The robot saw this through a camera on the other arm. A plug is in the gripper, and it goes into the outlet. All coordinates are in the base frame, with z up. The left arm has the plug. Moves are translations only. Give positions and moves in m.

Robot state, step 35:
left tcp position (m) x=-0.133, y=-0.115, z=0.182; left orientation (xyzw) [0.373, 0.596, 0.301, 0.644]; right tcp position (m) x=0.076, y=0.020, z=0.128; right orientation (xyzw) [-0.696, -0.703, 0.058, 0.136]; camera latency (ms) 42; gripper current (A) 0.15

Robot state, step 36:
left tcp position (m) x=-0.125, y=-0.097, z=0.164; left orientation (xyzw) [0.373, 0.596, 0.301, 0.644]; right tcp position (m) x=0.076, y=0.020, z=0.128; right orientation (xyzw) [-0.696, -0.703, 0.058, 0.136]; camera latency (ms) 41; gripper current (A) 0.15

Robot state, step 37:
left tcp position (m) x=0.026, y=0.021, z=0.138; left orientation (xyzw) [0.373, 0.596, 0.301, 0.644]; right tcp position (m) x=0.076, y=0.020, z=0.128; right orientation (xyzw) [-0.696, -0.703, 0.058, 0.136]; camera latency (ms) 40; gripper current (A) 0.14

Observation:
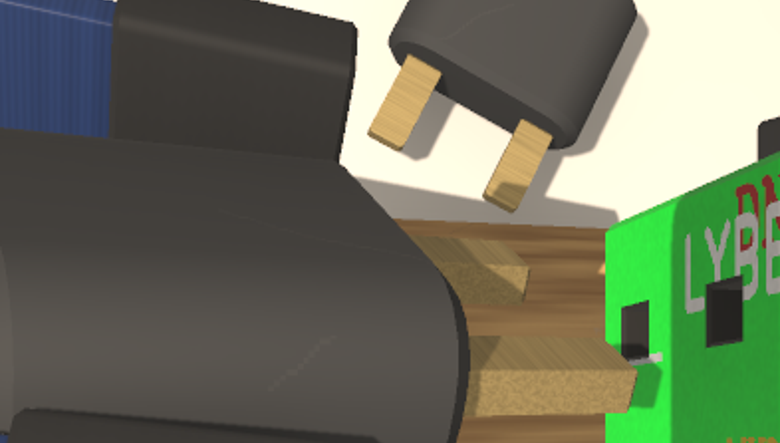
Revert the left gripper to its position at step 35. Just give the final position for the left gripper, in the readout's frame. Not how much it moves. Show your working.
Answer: Now at x=0.026, y=0.021, z=0.138
Move by x=-0.159, y=-0.136, z=0.044
x: 0.026 - 0.159 = -0.133
y: 0.021 - 0.136 = -0.115
z: 0.138 + 0.044 = 0.182
So: x=-0.133, y=-0.115, z=0.182
